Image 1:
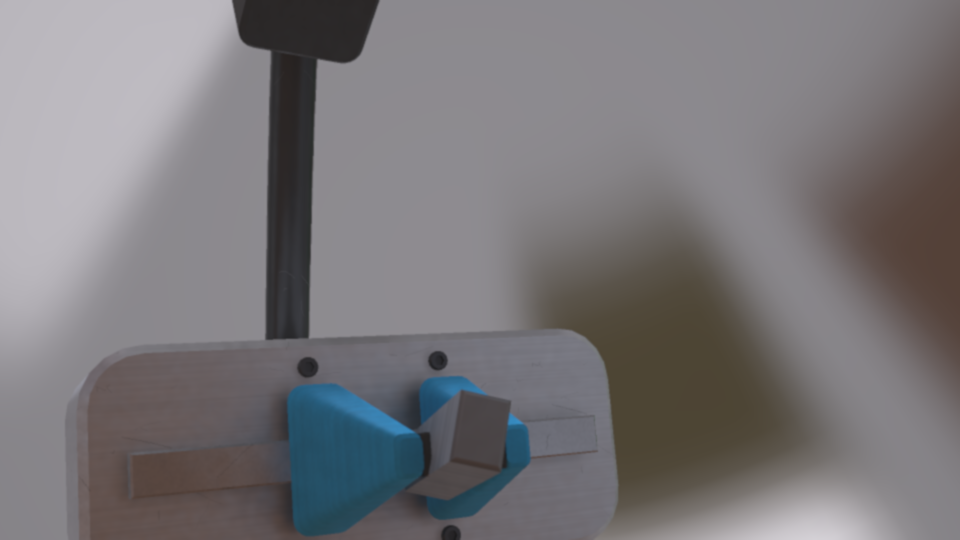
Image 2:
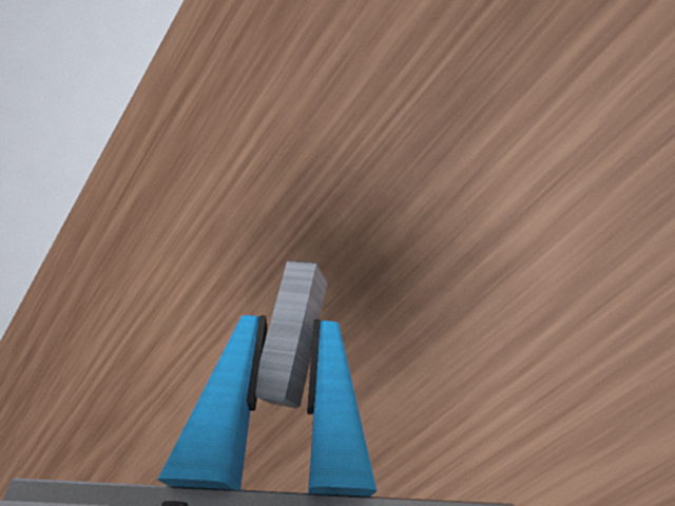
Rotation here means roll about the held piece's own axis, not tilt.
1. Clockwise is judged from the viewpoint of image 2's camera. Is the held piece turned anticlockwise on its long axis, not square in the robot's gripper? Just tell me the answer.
Yes
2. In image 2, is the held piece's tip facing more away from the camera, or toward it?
Away
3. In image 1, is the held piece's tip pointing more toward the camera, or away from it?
Toward
